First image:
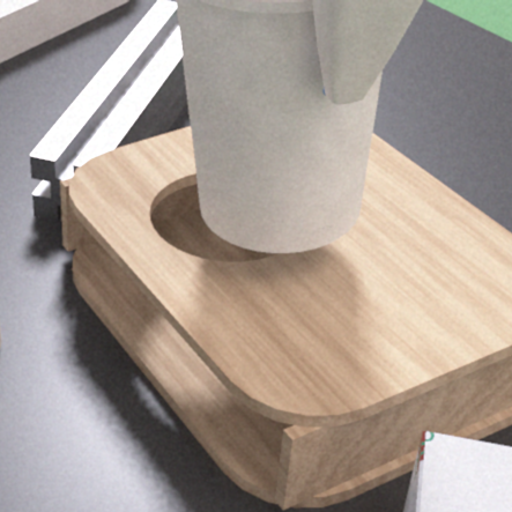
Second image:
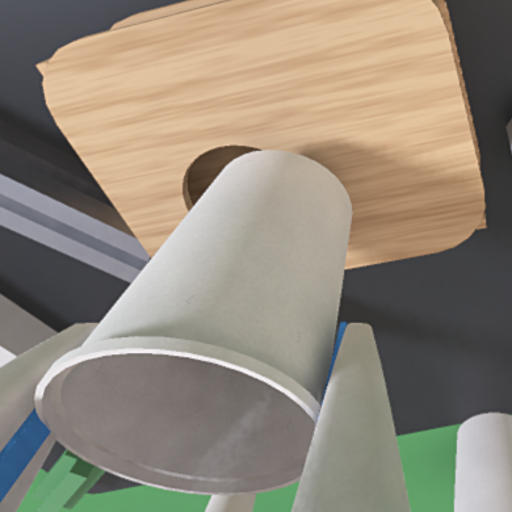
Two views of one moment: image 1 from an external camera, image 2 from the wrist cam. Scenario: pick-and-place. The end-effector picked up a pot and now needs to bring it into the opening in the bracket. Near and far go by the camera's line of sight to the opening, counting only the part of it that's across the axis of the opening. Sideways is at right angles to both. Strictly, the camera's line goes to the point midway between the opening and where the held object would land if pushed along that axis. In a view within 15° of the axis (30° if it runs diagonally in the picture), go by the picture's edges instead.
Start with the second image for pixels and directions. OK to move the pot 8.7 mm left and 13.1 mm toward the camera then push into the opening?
Not yet. That move goes the wrong way. Swing the pot's rear end 2° left and 4° toward the camera, pivoting on its tip. Shift the pot 8.7 mm left and 13.1 mm away from the camera. Then guide it straight in.
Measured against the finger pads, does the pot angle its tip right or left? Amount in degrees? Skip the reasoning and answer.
0°
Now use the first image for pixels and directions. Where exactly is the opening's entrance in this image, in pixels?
(227, 213)
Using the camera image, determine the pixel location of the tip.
(279, 203)
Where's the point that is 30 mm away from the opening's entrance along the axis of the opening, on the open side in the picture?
(235, 102)
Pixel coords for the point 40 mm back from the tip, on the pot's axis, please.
(282, 41)
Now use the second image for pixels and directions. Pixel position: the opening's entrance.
(249, 202)
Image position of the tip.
(284, 207)
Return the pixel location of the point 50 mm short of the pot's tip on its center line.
(210, 380)
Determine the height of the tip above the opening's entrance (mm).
11.4 mm
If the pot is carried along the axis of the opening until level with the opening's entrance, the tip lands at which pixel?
(295, 184)
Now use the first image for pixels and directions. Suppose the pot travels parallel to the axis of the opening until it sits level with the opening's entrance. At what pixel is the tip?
(275, 244)
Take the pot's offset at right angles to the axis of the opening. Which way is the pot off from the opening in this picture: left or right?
right
